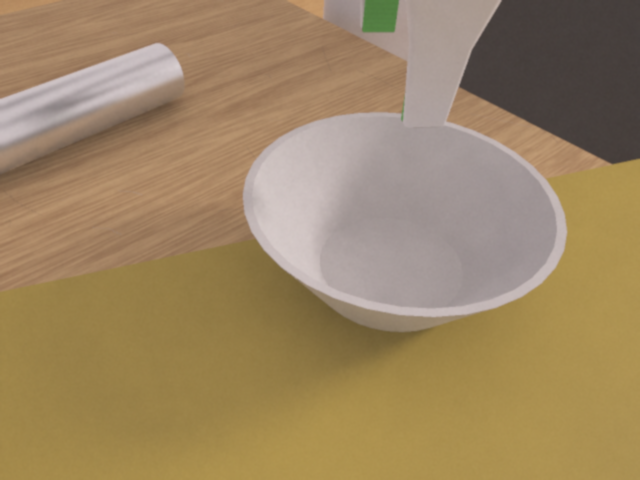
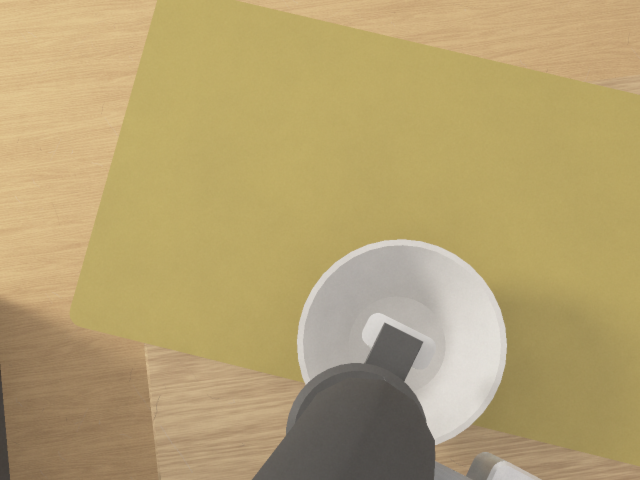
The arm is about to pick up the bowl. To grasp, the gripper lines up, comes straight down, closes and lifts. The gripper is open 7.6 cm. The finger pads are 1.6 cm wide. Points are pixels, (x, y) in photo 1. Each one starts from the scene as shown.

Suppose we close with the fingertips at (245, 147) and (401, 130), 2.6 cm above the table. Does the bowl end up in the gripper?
No

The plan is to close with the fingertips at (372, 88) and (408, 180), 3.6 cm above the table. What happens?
It swings in the fingers, since they grip too far from its center of mass.
